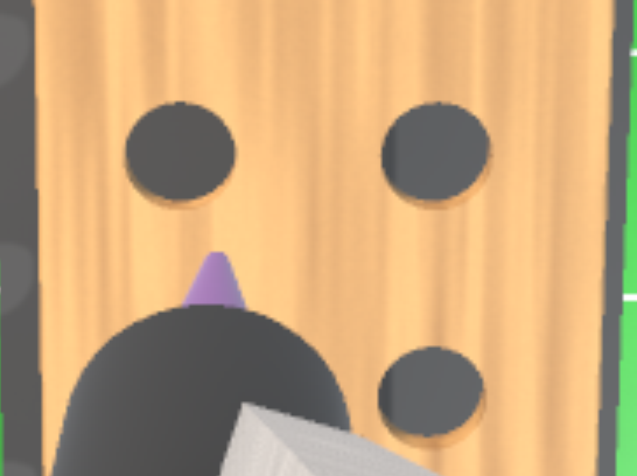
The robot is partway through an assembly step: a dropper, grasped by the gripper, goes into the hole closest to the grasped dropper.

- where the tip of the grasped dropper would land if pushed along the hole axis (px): [223, 151]
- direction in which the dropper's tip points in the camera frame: [-0.02, -0.19, 0.98]
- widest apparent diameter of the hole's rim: 112 px
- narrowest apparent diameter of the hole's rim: 108 px
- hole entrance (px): [180, 156]
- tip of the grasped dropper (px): [216, 263]
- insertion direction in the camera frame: [-0.02, -0.19, 0.98]
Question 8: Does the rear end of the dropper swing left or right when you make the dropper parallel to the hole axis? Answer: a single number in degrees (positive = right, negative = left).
0.0
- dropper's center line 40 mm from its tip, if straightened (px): [206, 456]
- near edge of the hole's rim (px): [185, 102]
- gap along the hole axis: 36.3 mm
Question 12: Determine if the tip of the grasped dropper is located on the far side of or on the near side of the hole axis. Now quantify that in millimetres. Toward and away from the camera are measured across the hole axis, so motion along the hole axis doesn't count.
near side, 0.9 mm
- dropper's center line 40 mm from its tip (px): [206, 456]
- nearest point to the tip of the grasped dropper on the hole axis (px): [165, 269]
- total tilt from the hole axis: 0.0 deg
